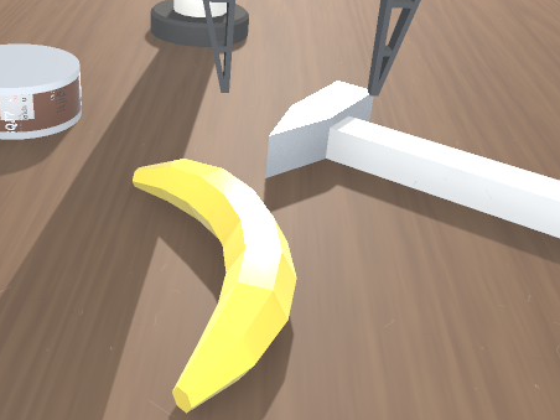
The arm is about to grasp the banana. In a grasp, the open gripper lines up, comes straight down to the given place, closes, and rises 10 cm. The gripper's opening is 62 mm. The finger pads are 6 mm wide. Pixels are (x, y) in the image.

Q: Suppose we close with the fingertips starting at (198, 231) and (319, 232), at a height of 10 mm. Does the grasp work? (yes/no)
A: yes
